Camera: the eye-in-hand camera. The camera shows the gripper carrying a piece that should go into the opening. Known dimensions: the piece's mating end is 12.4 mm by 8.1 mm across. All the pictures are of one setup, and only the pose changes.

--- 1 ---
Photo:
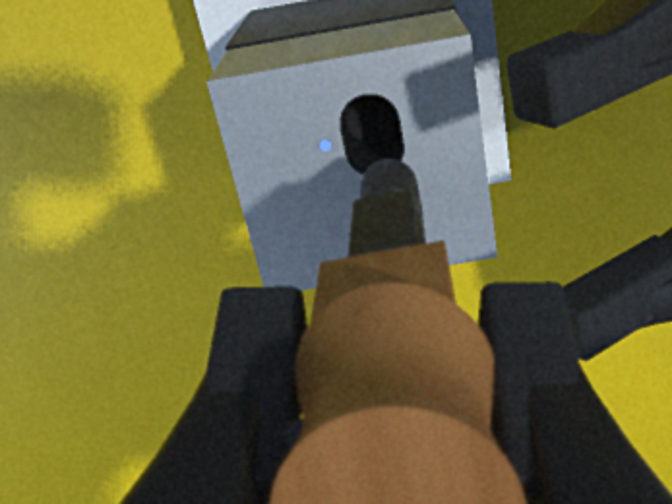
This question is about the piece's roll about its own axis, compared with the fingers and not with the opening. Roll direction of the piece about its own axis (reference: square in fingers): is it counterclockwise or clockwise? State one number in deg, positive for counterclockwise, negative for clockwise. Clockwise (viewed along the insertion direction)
10

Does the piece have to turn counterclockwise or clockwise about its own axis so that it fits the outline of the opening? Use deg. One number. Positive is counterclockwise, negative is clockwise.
-1

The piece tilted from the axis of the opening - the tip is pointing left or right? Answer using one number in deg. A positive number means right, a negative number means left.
2

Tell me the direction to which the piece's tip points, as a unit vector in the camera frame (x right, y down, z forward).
[-0.02, -0.45, 0.89]

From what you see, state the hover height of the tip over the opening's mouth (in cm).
1.65

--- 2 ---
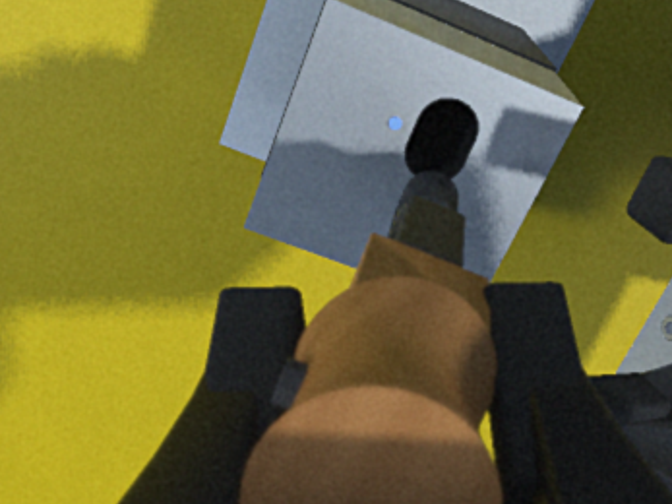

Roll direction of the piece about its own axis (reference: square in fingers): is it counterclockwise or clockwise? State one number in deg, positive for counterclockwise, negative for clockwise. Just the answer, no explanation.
-22

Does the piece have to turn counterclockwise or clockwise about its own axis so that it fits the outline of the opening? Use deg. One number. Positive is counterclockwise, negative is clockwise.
-2

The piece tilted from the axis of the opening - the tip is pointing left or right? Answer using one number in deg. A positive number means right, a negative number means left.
6

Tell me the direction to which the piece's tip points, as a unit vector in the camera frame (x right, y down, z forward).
[0.09, -0.40, 0.91]

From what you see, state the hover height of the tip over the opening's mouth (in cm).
1.07

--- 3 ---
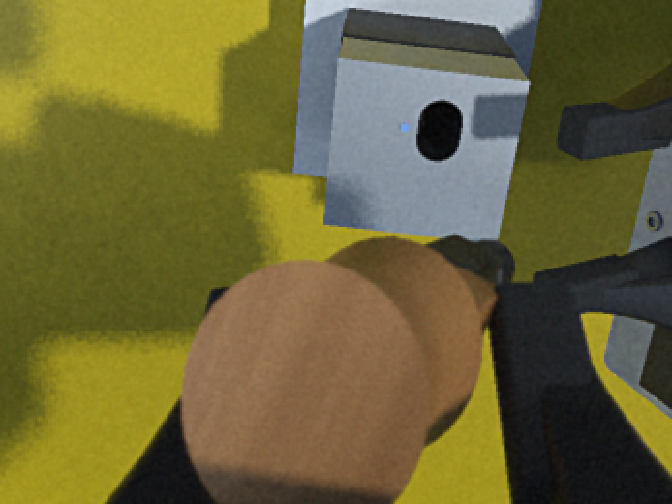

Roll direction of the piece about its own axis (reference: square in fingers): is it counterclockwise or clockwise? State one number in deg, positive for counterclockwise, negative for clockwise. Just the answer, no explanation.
-24

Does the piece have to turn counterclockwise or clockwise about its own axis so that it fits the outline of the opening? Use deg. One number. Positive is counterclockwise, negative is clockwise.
13

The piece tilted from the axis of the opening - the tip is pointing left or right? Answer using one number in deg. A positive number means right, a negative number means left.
14

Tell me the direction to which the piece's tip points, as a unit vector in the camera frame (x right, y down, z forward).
[0.30, -0.12, 0.95]

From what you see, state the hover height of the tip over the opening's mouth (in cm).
6.65

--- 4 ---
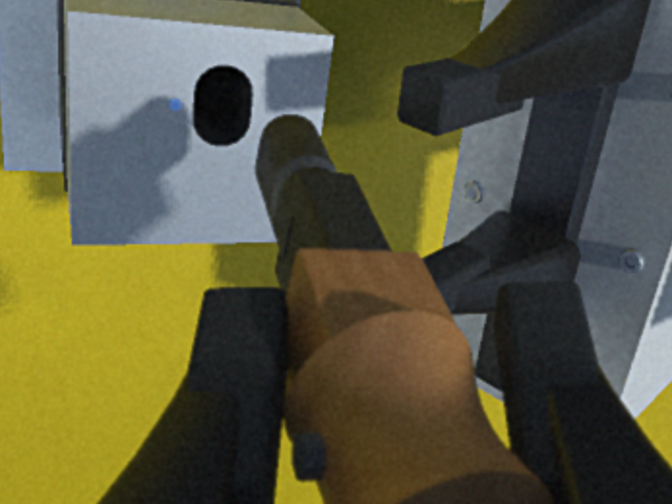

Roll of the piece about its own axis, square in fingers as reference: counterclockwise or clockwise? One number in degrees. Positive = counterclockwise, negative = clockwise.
-16

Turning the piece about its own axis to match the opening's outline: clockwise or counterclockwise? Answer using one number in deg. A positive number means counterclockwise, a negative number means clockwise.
2

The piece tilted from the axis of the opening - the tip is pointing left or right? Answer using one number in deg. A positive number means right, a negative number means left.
4

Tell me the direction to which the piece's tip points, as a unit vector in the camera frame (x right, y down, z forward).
[-0.31, -0.61, 0.73]

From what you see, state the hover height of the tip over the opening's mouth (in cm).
2.82

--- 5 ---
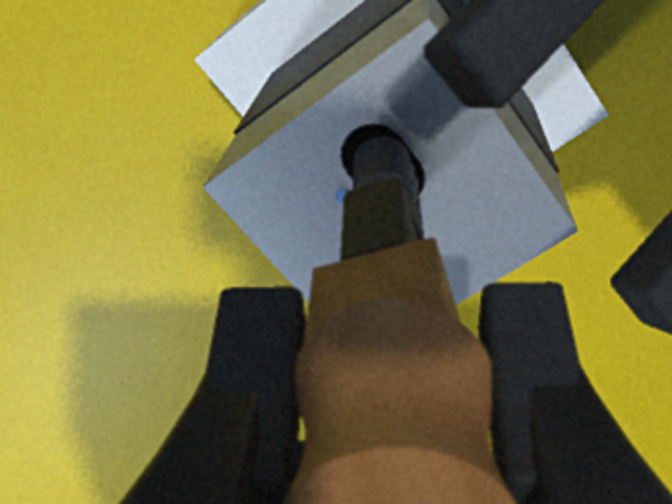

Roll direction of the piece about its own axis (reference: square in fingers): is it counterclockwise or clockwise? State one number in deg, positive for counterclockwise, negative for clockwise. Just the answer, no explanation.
15

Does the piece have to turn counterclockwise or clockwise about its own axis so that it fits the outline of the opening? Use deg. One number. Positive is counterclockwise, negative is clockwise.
21

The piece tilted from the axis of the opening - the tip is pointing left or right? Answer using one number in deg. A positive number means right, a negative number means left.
-4

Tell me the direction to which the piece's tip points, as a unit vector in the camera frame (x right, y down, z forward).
[-0.04, -0.54, 0.84]

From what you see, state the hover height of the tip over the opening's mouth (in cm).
0.23

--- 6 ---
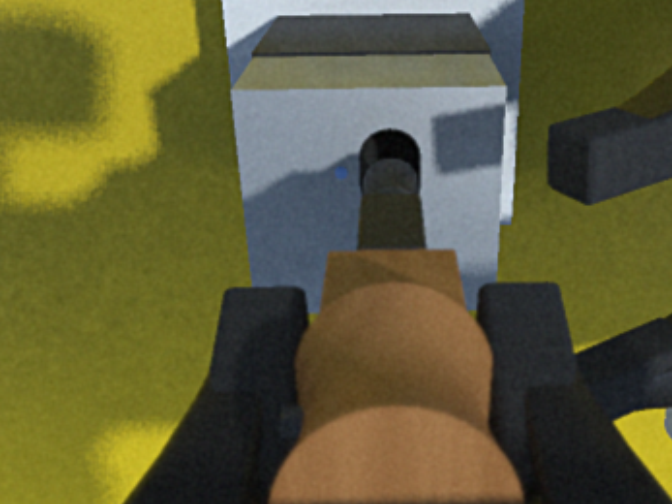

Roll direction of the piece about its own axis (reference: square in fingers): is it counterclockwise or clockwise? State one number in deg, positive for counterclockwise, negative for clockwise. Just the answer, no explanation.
0

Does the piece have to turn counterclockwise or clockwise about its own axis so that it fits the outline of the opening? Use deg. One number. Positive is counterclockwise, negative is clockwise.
0

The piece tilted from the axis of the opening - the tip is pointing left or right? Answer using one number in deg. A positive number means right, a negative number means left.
0

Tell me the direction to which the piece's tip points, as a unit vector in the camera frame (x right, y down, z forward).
[-0.02, -0.45, 0.89]

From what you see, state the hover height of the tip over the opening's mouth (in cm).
1.08

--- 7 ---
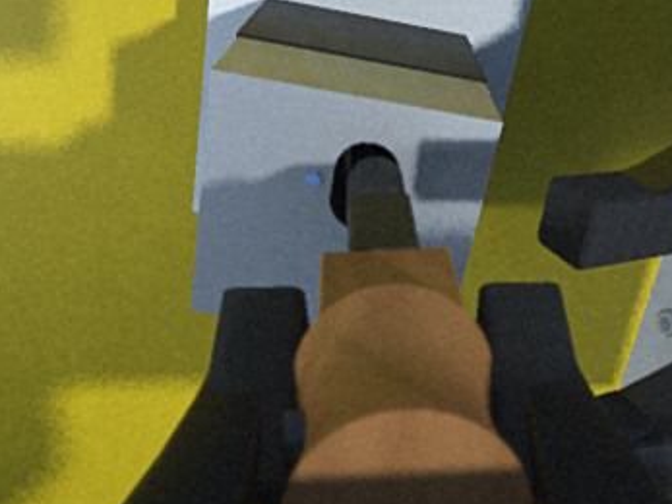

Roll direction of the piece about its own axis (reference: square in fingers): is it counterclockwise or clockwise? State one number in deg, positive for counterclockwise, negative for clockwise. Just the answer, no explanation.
0

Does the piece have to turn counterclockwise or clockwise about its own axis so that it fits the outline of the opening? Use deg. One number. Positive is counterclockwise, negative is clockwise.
-11

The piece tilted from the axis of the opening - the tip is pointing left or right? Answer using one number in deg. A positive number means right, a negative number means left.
-3

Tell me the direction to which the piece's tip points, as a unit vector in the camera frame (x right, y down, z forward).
[-0.07, -0.46, 0.89]

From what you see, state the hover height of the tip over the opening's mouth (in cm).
0.24

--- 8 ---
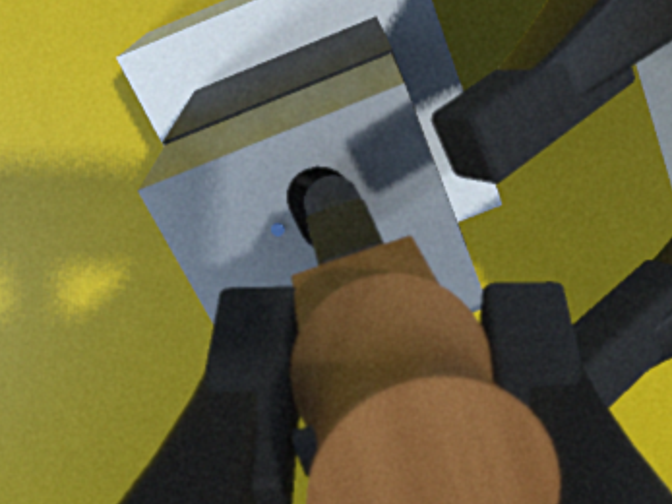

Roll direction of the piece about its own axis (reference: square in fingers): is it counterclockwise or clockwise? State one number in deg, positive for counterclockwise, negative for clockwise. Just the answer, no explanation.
15

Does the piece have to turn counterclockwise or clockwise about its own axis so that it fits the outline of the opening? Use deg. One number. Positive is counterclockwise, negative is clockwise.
5

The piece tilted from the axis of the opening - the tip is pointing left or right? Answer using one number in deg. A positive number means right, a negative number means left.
-5

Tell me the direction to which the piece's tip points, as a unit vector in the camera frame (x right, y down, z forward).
[-0.19, -0.38, 0.90]

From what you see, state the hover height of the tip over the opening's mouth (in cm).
0.32
